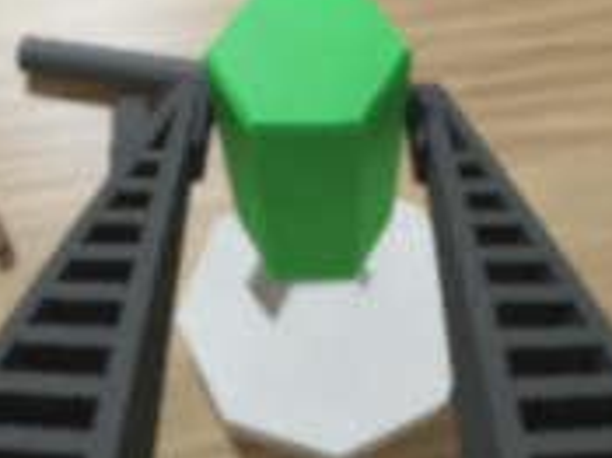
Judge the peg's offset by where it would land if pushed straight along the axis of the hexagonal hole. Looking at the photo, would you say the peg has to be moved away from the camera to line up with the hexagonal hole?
Yes
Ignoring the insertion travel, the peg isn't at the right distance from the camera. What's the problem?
It's too close to the camera.
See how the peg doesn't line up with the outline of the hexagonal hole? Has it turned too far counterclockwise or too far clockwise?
clockwise
